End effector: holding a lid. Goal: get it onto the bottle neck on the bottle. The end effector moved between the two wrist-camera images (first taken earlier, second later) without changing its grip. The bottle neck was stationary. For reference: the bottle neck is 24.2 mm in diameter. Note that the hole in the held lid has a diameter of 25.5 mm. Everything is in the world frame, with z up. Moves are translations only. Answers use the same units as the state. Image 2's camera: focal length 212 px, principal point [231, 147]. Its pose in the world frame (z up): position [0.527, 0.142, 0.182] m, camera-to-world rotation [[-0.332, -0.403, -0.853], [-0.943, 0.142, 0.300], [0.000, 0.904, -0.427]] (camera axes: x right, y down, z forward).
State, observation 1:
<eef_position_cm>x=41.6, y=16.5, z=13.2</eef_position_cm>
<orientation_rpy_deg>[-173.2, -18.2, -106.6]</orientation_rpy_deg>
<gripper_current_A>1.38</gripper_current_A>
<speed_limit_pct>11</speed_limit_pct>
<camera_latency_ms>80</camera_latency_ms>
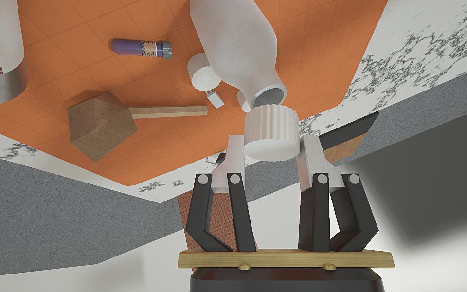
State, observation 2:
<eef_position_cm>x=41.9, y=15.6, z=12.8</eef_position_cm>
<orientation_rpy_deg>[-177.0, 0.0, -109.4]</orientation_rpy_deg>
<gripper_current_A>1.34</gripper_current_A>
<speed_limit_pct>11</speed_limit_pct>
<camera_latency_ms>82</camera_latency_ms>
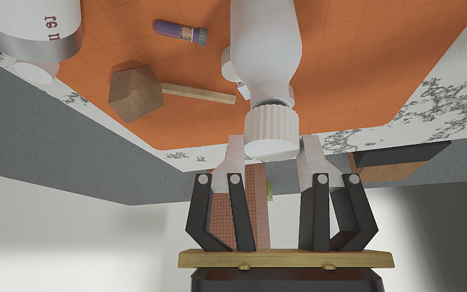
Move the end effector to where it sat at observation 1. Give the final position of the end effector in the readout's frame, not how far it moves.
x=41.6, y=16.5, z=13.2
